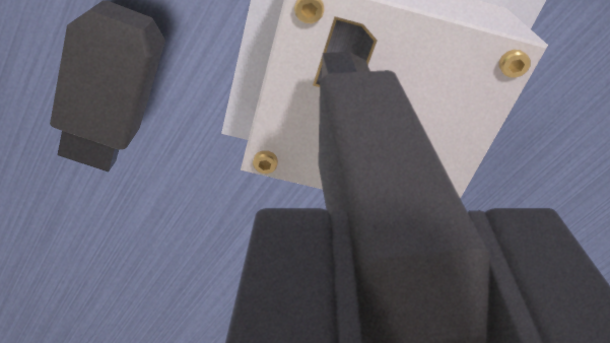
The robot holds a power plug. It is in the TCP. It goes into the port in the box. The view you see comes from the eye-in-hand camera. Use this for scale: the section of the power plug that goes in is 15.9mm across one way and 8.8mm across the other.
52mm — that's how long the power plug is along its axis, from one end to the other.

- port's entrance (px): (345,58)
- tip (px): (342,84)
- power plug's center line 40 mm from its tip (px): (400,268)
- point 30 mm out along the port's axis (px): (353,144)

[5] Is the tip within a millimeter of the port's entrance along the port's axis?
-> no
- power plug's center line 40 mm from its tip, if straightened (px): (353,249)
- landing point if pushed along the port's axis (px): (341,67)

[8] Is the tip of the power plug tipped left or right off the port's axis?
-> left

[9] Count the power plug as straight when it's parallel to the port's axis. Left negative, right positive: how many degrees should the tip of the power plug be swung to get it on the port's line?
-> 8°

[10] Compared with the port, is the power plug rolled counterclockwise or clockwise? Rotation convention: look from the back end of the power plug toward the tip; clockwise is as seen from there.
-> counterclockwise

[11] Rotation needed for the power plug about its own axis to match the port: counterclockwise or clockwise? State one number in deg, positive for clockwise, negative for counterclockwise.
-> 15

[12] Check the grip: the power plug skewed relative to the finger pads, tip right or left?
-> left

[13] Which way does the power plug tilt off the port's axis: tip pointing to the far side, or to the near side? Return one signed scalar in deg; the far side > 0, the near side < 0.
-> -6

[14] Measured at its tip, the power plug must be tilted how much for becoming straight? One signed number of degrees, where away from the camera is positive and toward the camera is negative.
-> +6°

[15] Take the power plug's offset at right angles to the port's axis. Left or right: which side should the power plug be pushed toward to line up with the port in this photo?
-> right

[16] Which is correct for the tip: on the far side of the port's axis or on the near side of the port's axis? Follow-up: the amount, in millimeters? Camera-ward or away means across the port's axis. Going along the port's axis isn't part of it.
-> far side, 2.2 mm
